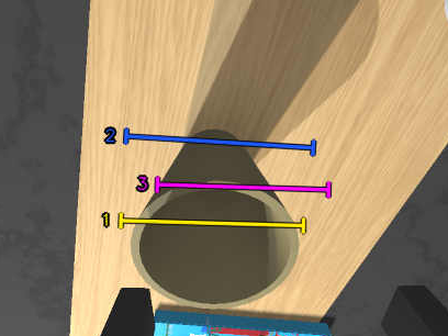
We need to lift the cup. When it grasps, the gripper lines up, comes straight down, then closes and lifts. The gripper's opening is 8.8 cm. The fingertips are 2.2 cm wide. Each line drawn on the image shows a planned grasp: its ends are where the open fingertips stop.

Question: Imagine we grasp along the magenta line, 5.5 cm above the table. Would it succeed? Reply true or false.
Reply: false
